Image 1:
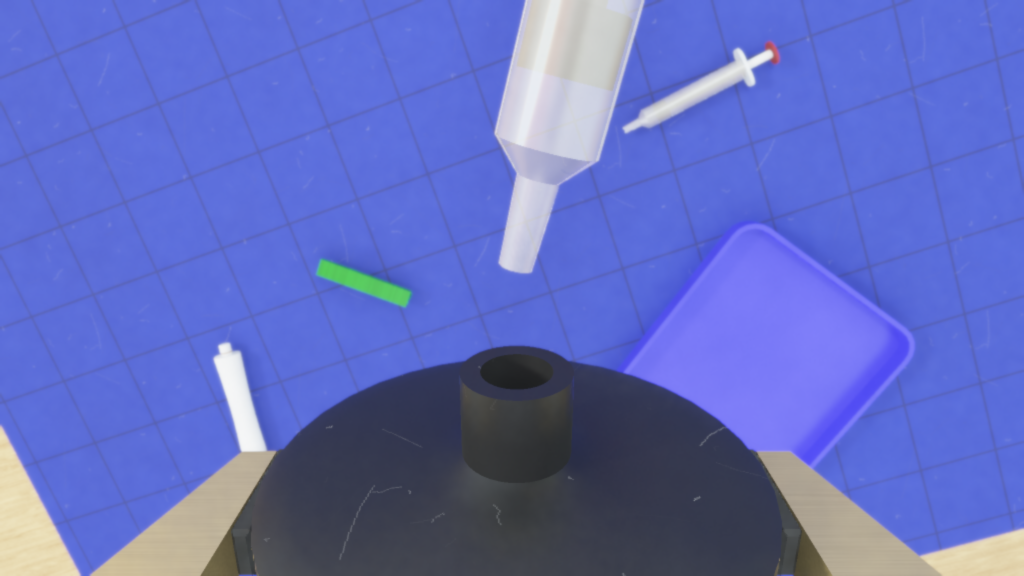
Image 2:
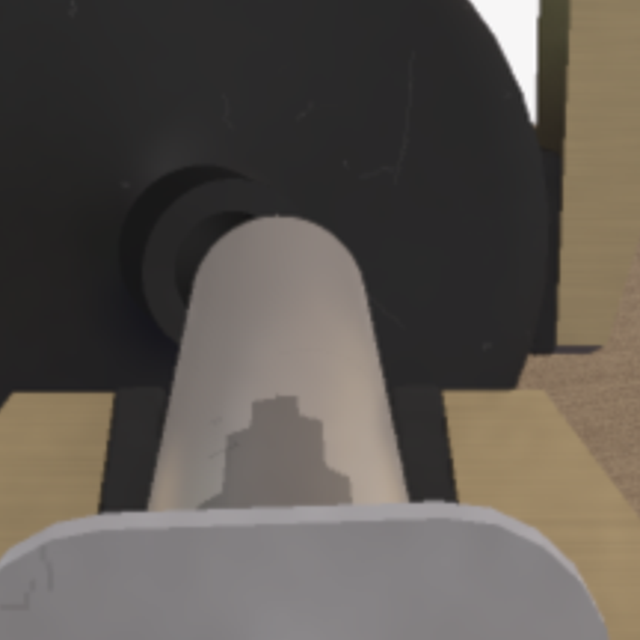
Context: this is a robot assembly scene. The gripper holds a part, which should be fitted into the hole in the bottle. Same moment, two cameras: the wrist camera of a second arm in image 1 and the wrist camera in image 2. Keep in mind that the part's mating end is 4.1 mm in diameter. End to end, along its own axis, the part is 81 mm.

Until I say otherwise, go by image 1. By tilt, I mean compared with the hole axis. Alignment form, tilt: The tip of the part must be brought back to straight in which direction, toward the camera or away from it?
The tip must be brought back 3° away from the camera.
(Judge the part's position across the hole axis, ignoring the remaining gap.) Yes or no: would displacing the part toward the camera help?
No
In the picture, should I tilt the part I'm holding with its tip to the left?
No
